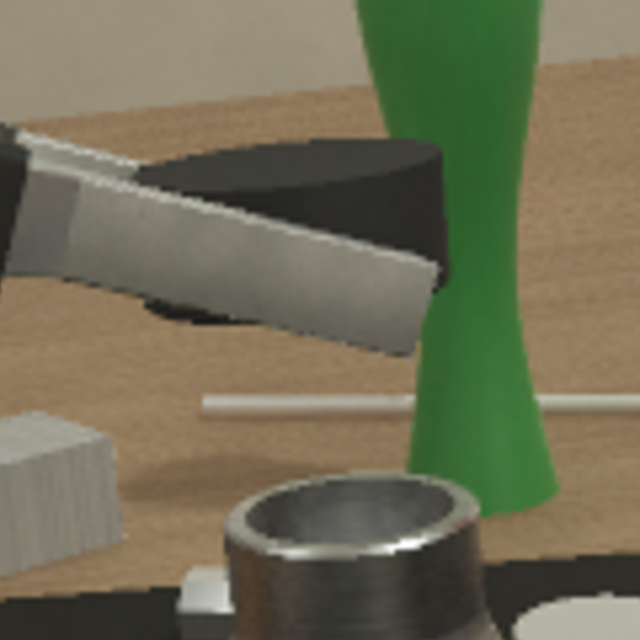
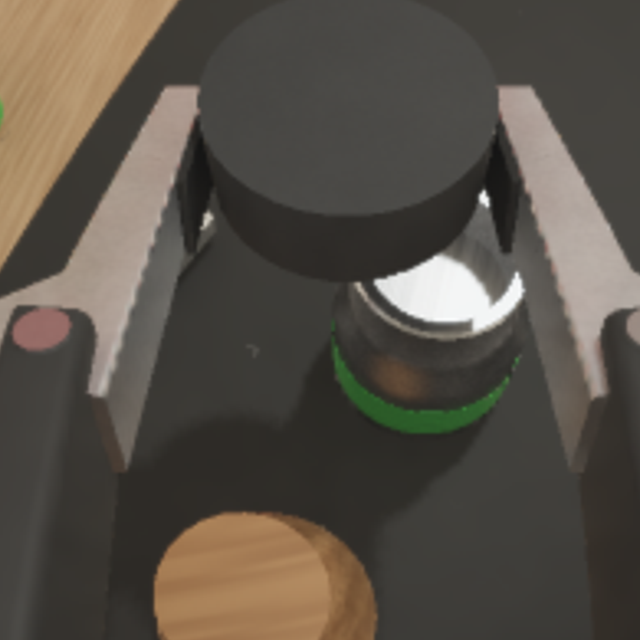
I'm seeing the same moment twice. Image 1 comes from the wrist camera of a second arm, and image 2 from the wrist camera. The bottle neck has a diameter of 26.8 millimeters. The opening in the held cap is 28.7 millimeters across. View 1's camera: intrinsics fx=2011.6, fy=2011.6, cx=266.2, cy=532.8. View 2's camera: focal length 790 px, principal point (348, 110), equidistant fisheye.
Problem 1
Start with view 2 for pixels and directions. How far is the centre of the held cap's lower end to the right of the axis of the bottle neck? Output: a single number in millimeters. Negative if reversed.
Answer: -13
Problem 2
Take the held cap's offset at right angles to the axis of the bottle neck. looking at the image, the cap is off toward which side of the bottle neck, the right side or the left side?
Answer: the left side
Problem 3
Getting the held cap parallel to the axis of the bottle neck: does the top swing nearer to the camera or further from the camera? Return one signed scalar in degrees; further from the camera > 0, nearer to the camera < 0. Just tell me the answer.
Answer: 0.0
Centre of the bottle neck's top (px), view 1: (349, 509)
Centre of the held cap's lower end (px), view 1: (296, 290)
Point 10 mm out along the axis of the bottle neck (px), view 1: (341, 416)
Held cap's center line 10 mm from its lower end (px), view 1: (288, 197)
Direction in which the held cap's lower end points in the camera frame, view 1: [0.09, 0.94, 0.32]
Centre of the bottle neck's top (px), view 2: (442, 253)
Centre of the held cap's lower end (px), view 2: (348, 164)
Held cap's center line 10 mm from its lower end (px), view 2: (348, 110)
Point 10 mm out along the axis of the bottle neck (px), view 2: (450, 214)
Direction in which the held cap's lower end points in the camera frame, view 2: [0.00, 0.66, 0.75]
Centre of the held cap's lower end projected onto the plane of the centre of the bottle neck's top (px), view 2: (348, 252)
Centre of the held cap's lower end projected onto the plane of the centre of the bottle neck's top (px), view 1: (313, 475)
